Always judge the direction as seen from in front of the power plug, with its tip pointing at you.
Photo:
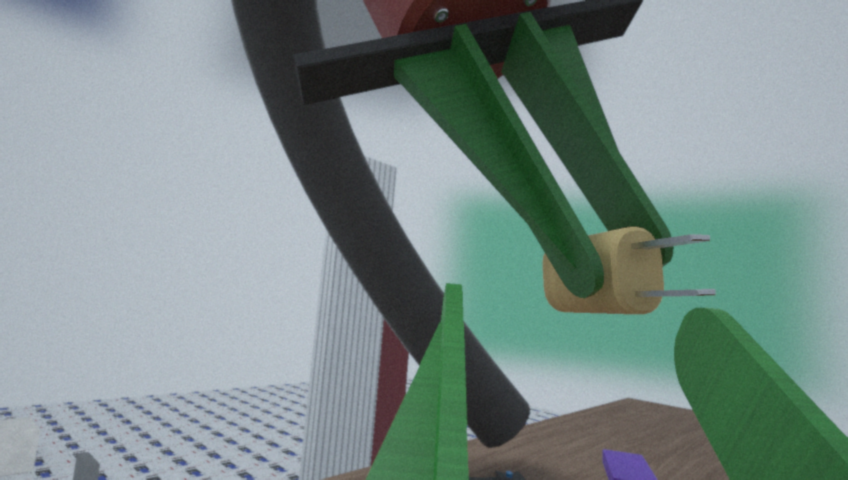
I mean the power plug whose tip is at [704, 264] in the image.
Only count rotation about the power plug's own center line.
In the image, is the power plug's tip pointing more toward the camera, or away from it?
toward
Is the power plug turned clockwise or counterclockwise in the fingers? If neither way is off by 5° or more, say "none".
clockwise
